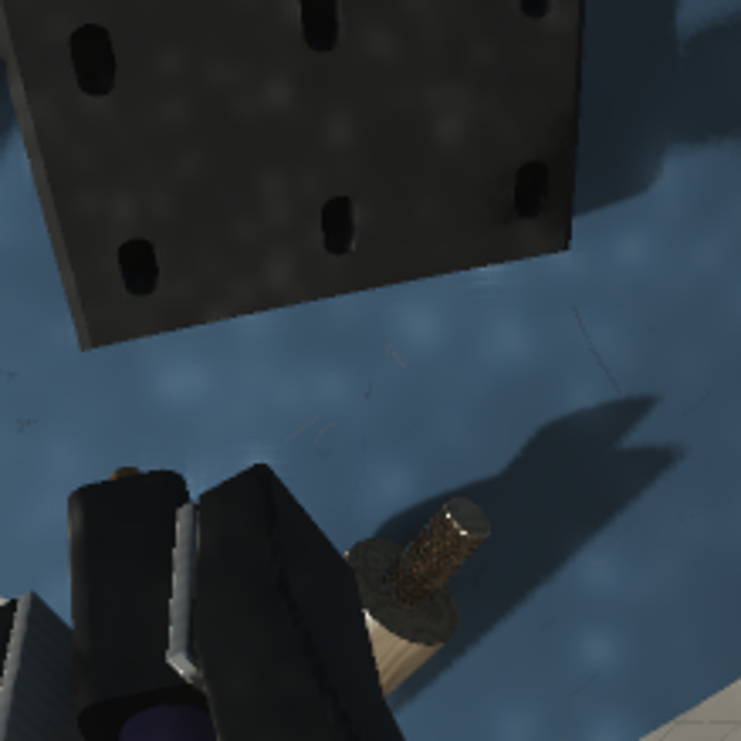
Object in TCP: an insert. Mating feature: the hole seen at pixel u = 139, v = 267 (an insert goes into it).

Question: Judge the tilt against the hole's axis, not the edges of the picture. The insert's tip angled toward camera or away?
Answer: toward
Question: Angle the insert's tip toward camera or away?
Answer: away
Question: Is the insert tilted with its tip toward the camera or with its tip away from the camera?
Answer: It's tilted 2.6° with its tip toward the camera.
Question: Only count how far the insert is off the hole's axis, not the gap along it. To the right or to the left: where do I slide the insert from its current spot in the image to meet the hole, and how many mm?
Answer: To the right, 7 mm
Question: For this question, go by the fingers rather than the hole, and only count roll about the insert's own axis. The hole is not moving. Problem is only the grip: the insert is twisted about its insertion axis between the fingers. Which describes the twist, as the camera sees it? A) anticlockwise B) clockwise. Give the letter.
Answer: B
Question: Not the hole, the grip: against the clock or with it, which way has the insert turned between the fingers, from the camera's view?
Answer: with
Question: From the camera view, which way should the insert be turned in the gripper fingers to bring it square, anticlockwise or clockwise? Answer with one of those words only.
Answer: anticlockwise
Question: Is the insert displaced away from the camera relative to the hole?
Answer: Yes
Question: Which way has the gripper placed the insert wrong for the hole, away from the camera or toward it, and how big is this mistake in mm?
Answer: Away from the camera, 15 mm.
